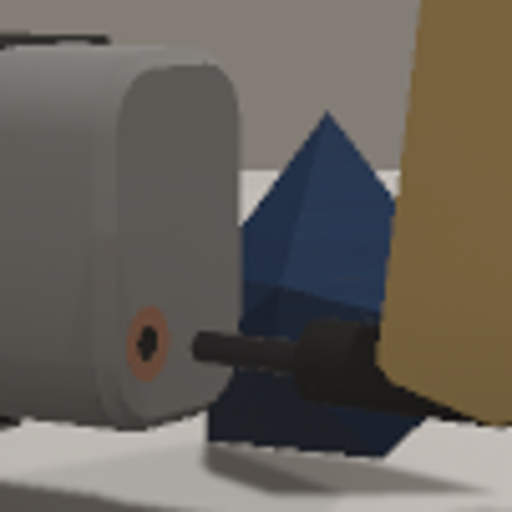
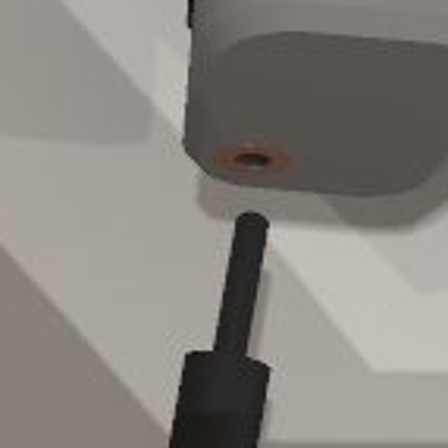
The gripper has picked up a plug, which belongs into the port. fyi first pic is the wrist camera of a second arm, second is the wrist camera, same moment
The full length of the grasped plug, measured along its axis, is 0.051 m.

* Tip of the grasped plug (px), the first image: (198, 346)
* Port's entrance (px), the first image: (147, 343)
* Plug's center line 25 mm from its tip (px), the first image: (367, 366)
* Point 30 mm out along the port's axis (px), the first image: (360, 365)
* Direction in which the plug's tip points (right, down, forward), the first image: [-0.79, -0.16, 0.59]
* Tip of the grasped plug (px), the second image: (253, 216)
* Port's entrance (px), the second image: (253, 159)
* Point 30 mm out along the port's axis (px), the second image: (234, 406)
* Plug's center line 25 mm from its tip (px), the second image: (217, 421)
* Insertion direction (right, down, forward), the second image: [0.09, -0.99, 0.14]
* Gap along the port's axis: 0.0070 m
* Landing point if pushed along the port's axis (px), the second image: (257, 159)
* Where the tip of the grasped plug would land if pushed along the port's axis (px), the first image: (150, 341)
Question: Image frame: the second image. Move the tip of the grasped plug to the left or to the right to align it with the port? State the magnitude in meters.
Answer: Left, 0.0006 m
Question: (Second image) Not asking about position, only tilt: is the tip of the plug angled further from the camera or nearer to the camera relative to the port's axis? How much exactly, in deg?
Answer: 0°
